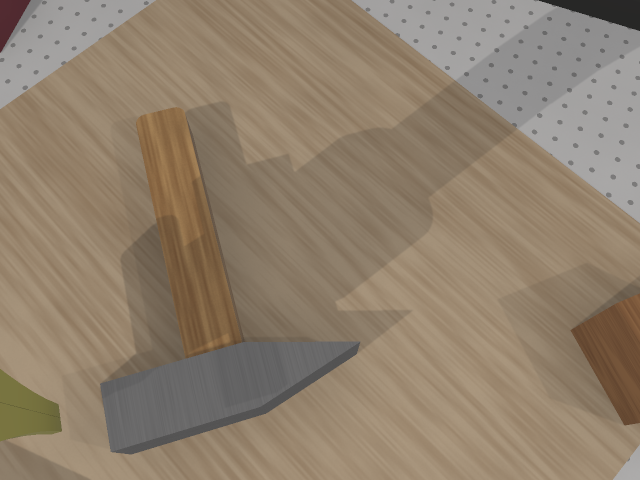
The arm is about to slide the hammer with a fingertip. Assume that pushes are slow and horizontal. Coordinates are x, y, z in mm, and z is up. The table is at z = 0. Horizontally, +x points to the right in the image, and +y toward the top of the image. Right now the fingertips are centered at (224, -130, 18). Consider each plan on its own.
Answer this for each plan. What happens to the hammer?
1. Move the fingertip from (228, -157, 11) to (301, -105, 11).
It slides along with almost no turn.
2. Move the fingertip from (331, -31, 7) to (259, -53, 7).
It slides, and turns counterclockwise by about 30° (seen from above).
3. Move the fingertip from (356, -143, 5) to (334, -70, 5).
It slides, and turns counterclockwise by about 35° (seen from above).
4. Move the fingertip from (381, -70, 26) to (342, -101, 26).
It slides, and turns clockwise by about 10° (seen from above).
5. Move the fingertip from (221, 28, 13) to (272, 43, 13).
It slides, and turns clockwise by about 10° (seen from above).
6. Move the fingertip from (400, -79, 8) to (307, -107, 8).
It slides, and turns clockwise by about 5° (seen from above).
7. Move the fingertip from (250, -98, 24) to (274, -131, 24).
It slides, and turns counterclockwise by about 25° (seen from above).
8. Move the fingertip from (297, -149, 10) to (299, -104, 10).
It slides along with almost no turn.
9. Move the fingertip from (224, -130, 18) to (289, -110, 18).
It slides along with almost no turn.
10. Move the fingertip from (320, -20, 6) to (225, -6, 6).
It slides, and turns counterclockwise by about 30° (seen from above).
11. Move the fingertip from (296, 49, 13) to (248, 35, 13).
It slides, and turns counterclockwise by about 10° (seen from above).
